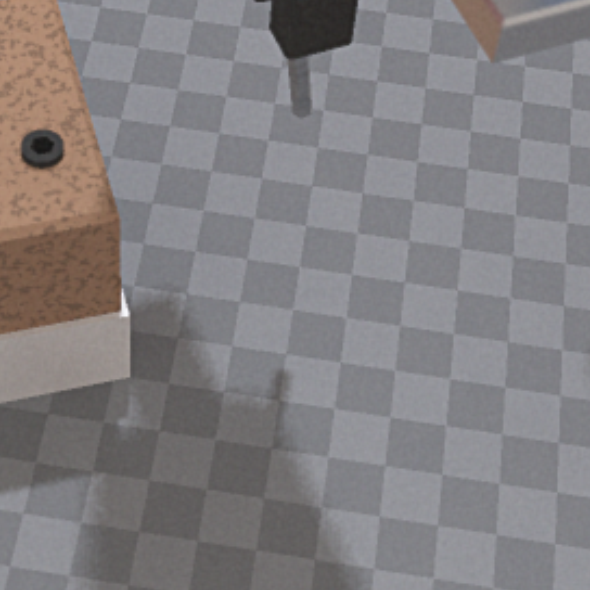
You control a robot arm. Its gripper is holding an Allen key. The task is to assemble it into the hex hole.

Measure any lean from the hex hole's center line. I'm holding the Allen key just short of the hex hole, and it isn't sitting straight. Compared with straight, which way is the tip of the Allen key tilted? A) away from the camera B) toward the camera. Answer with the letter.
A
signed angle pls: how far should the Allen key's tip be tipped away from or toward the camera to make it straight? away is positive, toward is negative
-10°
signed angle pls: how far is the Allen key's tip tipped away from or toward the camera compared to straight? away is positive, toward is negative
+10°
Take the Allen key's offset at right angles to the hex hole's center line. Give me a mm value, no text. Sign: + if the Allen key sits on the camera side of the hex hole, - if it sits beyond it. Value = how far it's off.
-9
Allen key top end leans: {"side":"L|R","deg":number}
{"side":"L","deg":7}
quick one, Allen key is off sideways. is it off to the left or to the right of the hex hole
to the right
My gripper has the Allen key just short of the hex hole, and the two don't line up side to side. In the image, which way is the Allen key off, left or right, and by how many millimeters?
Right, 40 mm
